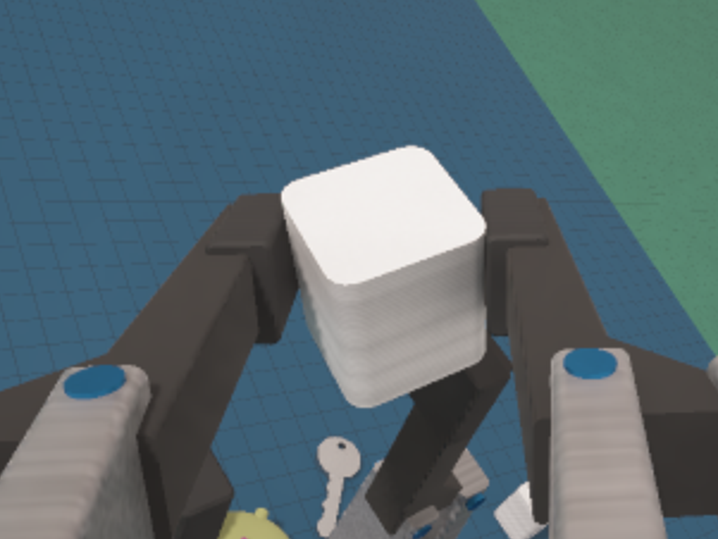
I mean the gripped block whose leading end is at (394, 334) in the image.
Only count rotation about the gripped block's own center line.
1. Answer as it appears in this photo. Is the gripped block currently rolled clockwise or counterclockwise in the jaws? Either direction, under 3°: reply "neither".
Counterclockwise
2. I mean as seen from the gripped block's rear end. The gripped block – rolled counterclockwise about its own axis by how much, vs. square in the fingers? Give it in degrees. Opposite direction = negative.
26.1
